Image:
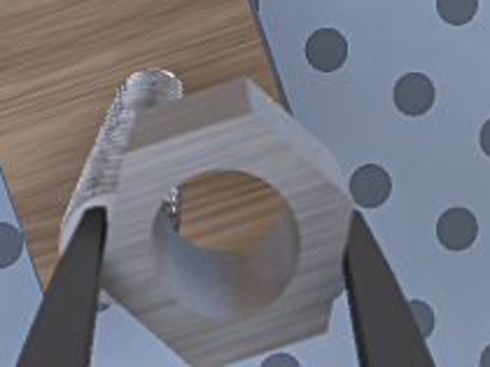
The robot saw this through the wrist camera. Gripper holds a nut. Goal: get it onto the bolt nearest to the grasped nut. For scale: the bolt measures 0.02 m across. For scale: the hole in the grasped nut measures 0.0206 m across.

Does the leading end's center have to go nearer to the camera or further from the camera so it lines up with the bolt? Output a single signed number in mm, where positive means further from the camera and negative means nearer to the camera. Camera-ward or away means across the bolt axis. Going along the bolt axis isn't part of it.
12
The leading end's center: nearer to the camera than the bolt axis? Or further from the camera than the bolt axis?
Nearer
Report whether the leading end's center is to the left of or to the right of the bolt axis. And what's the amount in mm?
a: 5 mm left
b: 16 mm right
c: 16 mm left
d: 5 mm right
b
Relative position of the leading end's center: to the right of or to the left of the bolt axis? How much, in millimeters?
Right, 16 mm
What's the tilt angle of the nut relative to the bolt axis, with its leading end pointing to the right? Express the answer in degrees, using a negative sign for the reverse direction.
0
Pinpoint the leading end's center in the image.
(222, 187)
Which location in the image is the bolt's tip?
(116, 248)
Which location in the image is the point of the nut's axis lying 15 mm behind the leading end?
(225, 236)
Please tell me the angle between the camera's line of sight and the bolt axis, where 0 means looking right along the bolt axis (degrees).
29 degrees
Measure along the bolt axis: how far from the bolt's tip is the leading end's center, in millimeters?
0 mm
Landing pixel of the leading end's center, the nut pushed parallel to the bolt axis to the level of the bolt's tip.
(222, 186)
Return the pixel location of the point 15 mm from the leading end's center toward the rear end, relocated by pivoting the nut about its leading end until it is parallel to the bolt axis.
(224, 235)
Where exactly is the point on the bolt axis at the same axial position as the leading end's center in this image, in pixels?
(116, 249)
